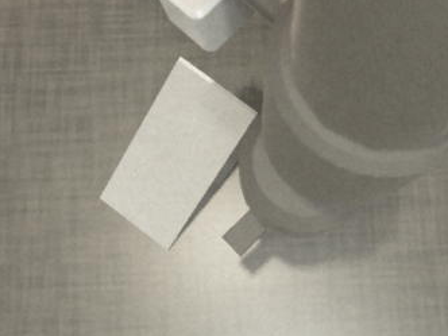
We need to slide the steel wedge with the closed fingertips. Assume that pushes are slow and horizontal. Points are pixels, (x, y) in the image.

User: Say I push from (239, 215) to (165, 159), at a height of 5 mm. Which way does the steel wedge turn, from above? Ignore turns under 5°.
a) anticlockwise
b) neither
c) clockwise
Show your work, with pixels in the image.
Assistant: In the image, it goes mostly left.
The center of mass is at (189, 144). Projected to the push's height, it's at (191, 148).
The push's line passes below the center of mass.
Pushing left, below the center of mass, turns it clockwise.
Answer: c
